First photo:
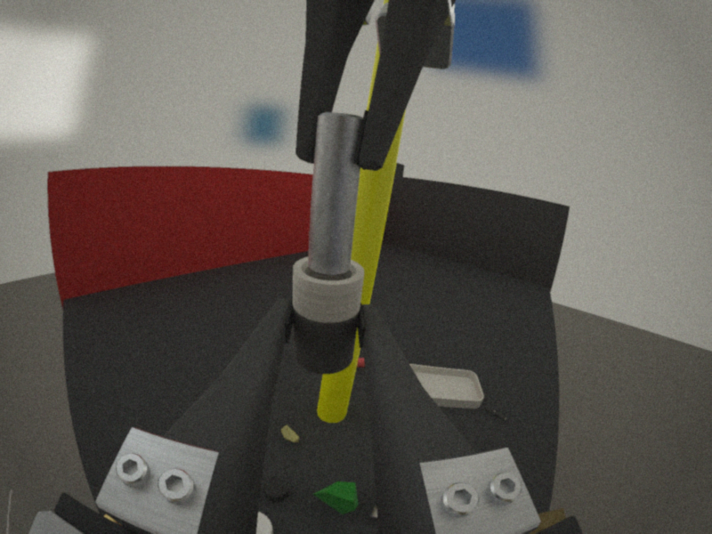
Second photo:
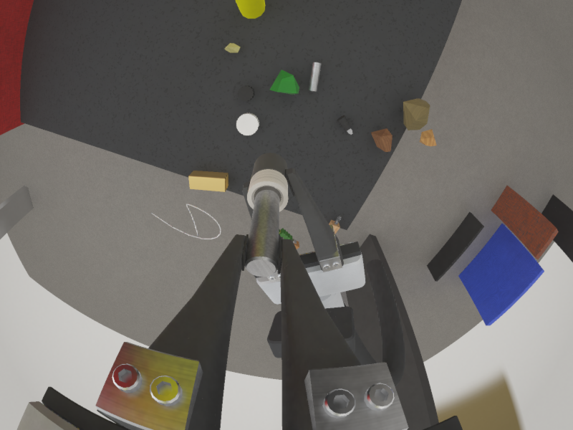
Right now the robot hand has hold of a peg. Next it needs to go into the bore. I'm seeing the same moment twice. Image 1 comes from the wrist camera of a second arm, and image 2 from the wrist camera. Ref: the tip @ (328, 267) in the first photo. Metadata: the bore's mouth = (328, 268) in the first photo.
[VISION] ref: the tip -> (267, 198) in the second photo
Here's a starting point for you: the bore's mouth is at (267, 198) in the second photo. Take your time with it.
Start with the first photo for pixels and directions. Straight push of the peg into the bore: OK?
Yes. It's lined up and straight, so slide it straight in.
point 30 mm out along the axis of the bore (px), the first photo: (335, 184)
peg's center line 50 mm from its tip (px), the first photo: (341, 123)
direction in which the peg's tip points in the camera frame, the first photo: [-0.10, 0.92, 0.38]
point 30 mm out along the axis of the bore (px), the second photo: (264, 233)
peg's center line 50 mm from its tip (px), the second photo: (261, 264)
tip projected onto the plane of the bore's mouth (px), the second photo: (267, 198)
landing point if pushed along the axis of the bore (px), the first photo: (328, 268)
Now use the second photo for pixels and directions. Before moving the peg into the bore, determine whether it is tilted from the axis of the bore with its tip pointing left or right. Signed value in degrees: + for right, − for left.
0.0
